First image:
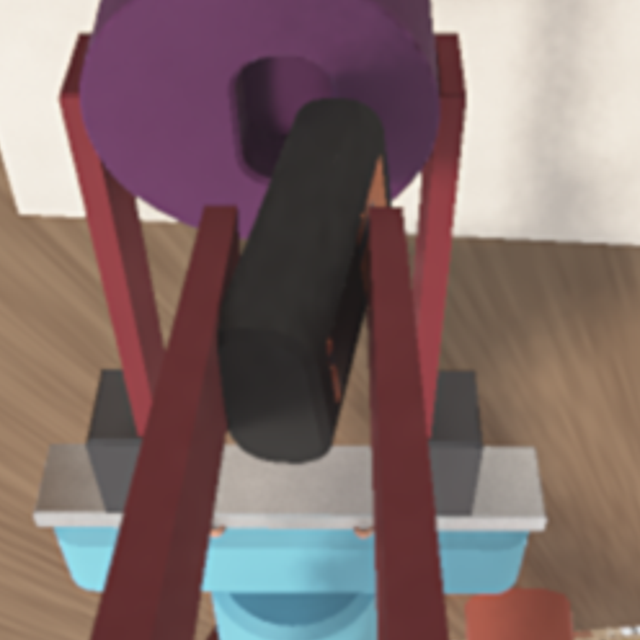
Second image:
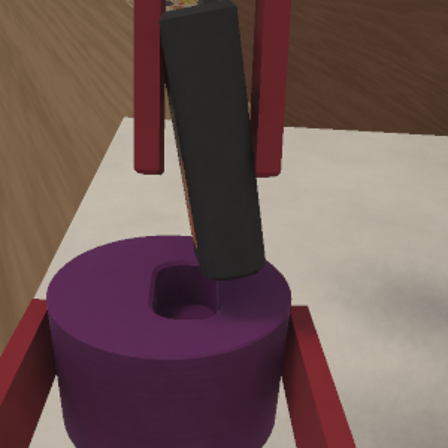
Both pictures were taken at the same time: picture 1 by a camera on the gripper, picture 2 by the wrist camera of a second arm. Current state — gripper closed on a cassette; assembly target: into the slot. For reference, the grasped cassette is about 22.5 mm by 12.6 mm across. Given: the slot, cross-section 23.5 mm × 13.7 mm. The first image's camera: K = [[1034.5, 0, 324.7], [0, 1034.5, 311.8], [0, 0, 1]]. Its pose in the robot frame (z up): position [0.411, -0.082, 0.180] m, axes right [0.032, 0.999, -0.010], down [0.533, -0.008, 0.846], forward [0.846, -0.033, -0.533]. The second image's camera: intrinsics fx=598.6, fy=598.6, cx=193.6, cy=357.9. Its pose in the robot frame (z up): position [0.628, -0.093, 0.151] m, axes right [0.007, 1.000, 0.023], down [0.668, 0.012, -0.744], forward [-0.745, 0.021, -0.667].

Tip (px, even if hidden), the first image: (345, 162)
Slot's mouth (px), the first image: (285, 125)
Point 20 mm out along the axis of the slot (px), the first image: (279, 228)
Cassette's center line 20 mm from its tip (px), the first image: (315, 255)
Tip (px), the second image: (229, 261)
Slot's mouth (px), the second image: (186, 287)
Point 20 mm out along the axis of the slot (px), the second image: (187, 196)
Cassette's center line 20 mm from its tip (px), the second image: (214, 161)
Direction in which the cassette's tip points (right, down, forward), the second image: [0.16, 0.86, 0.48]
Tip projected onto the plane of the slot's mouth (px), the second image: (227, 290)
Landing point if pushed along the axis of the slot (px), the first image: (345, 129)
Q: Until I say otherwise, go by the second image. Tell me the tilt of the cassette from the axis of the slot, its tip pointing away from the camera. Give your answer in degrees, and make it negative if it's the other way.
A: -7
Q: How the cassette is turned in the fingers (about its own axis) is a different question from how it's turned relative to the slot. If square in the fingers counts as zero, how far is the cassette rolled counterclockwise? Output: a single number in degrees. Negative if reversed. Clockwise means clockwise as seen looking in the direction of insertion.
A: 7
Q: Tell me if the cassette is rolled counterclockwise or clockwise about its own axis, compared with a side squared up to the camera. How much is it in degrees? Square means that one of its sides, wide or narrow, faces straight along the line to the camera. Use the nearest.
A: 7° counterclockwise
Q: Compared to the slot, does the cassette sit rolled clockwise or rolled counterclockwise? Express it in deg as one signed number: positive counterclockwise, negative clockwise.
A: 8
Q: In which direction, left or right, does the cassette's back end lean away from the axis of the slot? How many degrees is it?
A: 11° left
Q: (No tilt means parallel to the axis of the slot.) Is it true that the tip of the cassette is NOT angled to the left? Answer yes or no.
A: yes
